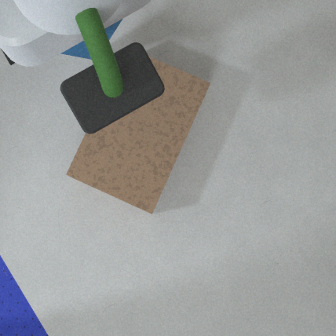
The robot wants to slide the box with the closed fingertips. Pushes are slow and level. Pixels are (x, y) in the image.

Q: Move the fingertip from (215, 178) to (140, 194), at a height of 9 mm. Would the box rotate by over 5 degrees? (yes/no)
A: yes

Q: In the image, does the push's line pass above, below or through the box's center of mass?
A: Below it

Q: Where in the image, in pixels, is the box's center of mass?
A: (139, 131)

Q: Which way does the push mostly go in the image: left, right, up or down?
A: left
